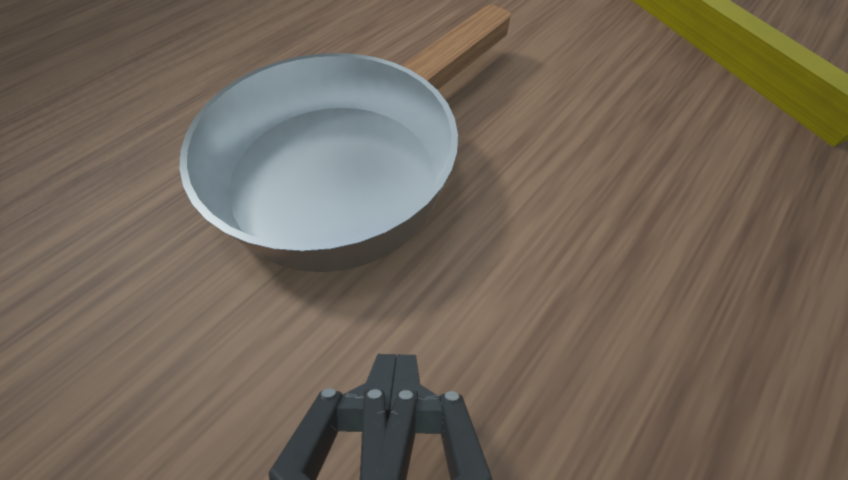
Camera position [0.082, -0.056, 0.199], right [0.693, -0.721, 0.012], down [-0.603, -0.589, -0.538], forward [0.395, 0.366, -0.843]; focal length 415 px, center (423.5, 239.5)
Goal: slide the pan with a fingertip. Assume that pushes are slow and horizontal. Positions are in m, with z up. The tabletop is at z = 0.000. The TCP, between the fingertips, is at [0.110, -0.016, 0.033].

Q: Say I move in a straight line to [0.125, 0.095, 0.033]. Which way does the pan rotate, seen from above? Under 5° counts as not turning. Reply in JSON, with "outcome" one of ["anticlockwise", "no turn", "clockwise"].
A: {"outcome": "clockwise"}

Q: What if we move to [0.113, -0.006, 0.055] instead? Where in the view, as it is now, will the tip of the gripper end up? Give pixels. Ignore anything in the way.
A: [381, 322]
